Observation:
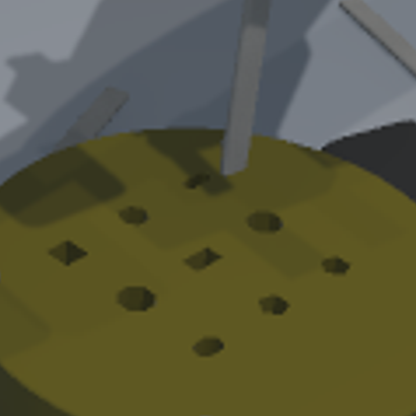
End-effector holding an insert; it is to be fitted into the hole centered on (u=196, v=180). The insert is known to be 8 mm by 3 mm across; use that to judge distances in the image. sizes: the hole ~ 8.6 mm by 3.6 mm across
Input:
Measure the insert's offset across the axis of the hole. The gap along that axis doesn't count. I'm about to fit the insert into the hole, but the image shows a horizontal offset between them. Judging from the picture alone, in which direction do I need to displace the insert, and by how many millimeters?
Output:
Left, 9 mm.

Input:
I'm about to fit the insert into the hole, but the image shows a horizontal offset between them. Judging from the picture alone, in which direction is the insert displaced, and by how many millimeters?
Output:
Right, 9 mm.

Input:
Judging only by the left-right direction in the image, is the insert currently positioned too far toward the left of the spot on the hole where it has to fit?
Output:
No

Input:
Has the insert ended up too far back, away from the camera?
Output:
No
